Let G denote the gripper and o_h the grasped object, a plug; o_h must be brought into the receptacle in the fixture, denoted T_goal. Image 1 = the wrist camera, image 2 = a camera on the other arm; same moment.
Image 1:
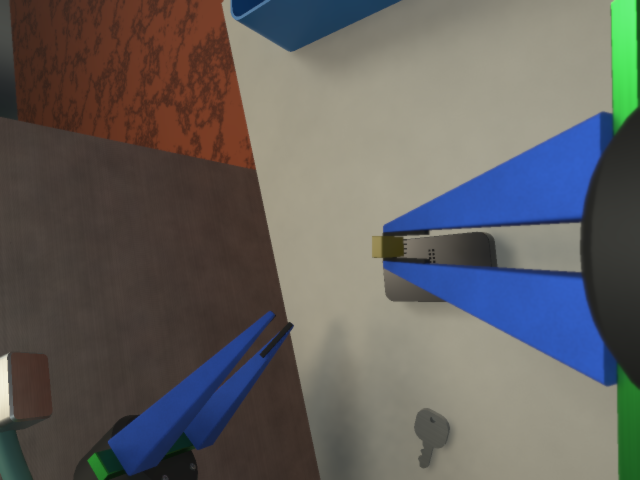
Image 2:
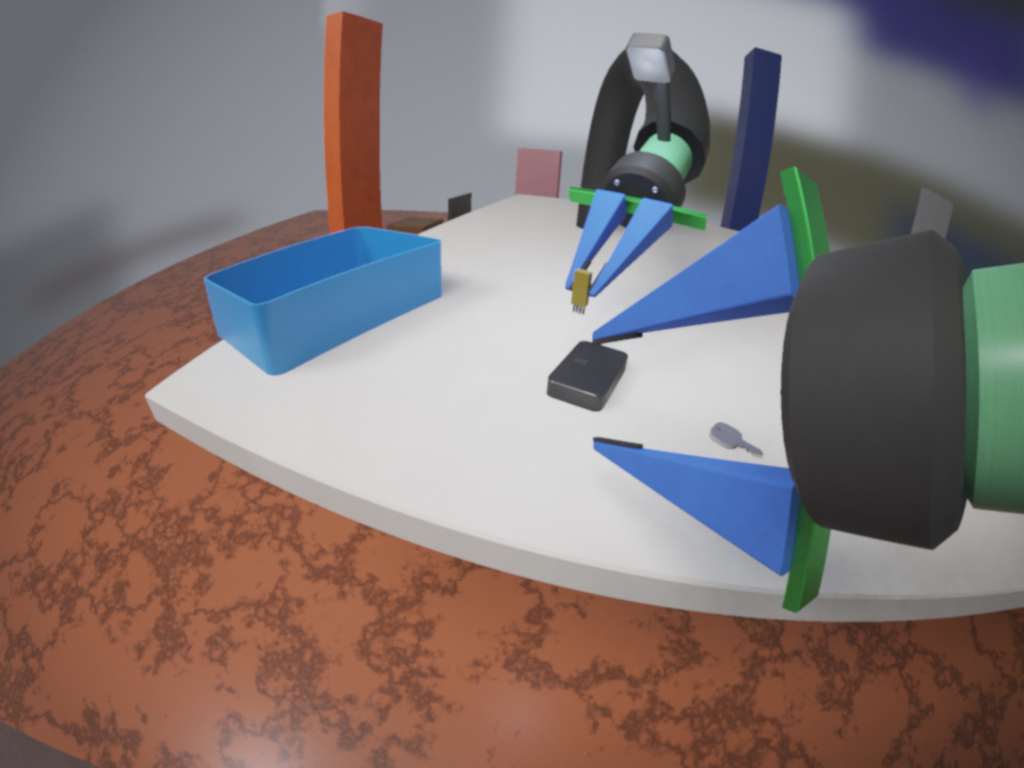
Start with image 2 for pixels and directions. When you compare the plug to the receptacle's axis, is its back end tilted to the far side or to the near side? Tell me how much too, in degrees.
0°

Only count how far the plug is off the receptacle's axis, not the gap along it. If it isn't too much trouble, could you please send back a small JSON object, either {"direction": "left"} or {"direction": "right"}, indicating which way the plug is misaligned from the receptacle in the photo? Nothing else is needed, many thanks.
{"direction": "left"}

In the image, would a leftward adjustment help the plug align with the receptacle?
No

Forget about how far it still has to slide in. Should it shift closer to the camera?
Yes

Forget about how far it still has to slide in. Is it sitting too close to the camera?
No

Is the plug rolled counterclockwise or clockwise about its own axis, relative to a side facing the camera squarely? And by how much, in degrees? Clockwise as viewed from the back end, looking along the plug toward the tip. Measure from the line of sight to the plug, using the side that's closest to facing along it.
Can't tell exactly from this view: probably between 46° clockwise and 7° clockwise. A closer look or another angle would help.
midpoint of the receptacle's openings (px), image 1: [431, 256]
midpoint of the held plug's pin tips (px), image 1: [404, 246]
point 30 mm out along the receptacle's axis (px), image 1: [412, 257]
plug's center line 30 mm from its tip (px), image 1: [378, 246]
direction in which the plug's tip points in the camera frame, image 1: [0.63, 0.01, 0.78]
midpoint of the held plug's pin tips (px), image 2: [578, 313]
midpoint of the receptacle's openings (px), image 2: [580, 361]
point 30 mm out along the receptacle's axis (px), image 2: [586, 325]
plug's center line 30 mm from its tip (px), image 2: [583, 273]
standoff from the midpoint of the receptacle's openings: 37.8 mm
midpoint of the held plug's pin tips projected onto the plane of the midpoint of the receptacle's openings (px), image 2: [572, 359]
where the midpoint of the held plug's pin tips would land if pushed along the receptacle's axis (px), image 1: [429, 246]
